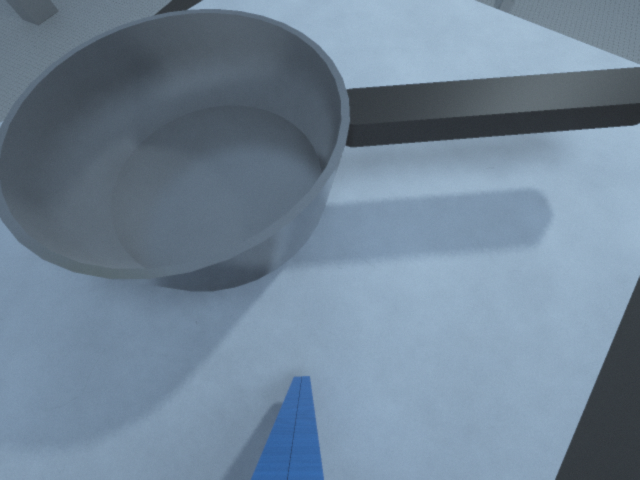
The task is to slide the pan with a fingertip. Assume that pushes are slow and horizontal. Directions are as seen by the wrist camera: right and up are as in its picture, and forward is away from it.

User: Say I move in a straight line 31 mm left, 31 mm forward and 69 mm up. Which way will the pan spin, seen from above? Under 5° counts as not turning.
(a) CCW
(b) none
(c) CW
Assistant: b

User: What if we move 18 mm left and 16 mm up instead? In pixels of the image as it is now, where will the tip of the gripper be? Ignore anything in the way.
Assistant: [259, 347]

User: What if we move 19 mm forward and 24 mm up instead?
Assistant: [304, 316]
